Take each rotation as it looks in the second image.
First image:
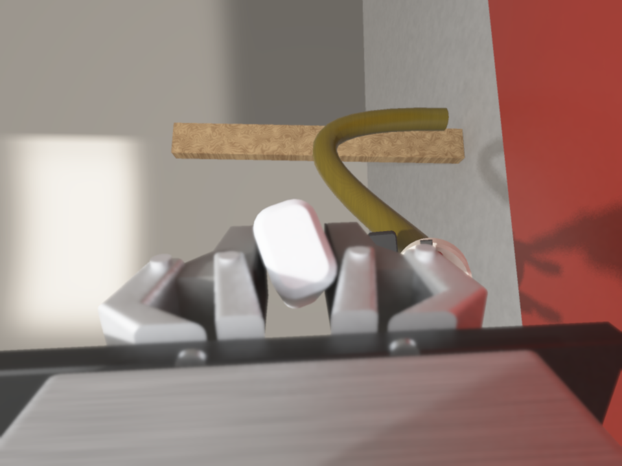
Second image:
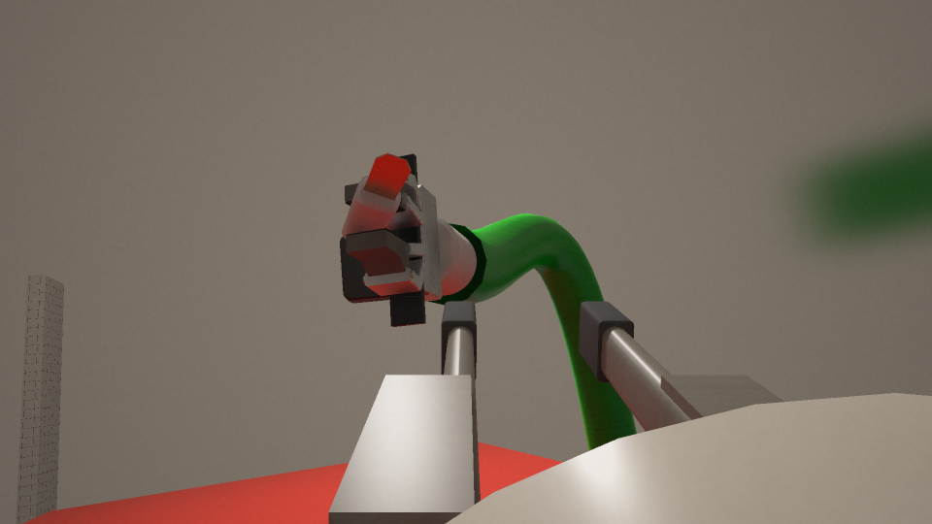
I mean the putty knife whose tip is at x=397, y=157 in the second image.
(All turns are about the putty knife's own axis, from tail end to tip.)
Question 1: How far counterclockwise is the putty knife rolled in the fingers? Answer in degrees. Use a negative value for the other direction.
-18
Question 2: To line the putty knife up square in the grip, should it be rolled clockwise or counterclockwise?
Counterclockwise
